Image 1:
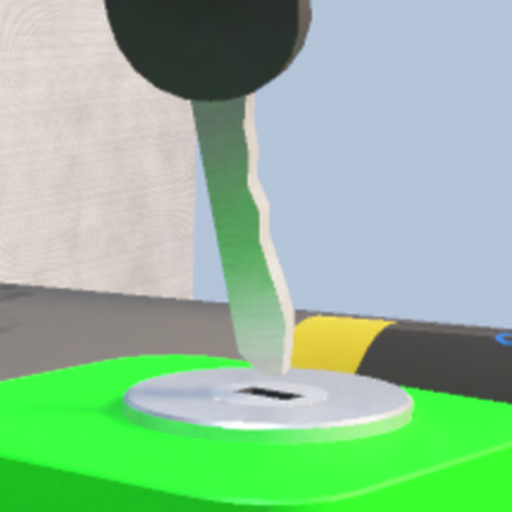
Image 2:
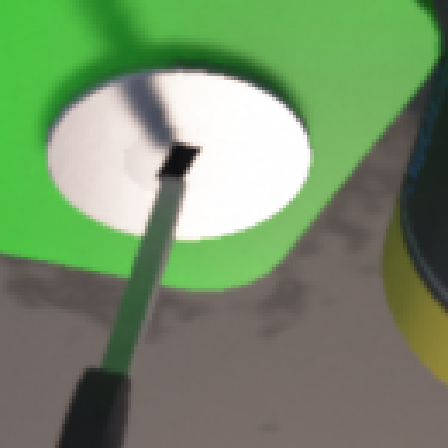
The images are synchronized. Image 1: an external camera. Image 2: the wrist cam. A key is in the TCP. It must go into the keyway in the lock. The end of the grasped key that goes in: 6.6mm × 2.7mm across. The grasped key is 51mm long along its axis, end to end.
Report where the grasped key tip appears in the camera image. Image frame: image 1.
(277, 372)
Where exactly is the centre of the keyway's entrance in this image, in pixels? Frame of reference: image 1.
(268, 393)
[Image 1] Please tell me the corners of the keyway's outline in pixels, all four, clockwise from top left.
(231, 391), (252, 386), (306, 396), (286, 401)
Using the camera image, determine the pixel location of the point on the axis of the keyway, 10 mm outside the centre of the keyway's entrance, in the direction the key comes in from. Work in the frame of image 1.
(271, 300)
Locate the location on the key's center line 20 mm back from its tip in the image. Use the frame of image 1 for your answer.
(243, 192)
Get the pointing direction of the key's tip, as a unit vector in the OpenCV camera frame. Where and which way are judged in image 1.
[0.15, 0.95, 0.28]
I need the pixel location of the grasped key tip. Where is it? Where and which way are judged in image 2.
(175, 184)
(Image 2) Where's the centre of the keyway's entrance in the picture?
(178, 162)
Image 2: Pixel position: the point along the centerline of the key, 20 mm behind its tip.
(135, 315)
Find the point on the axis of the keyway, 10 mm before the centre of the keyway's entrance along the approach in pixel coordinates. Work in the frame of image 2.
(179, 233)
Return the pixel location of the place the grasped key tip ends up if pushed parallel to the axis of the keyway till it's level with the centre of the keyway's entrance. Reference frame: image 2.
(175, 167)
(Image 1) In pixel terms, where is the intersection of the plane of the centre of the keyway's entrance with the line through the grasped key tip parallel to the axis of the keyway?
(276, 395)
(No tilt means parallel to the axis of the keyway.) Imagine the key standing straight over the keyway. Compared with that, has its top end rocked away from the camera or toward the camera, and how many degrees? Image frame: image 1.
Toward the camera, 10 degrees.
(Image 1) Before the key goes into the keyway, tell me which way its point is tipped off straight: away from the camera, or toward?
Away
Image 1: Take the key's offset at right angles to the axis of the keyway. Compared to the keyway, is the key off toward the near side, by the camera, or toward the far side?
Toward the near side, 0.6 mm.
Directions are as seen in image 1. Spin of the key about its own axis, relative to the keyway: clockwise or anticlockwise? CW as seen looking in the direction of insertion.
anticlockwise
